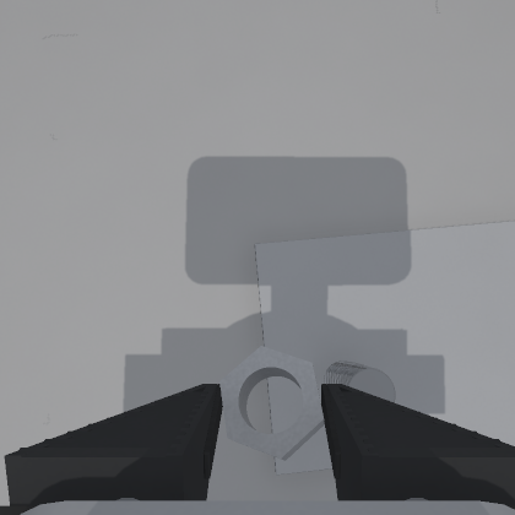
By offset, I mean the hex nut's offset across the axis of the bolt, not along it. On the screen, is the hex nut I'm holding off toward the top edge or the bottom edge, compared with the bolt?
bottom

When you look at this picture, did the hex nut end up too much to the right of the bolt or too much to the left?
left

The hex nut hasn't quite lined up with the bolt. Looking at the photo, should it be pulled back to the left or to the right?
It should be pulled back to the right.

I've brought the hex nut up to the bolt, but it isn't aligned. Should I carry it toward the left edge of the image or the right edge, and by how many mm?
The right edge, 22.1 mm

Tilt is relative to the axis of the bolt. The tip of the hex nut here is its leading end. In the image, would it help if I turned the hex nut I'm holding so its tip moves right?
No

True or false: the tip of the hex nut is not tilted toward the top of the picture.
True

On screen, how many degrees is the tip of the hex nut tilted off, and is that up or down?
14.5°, down
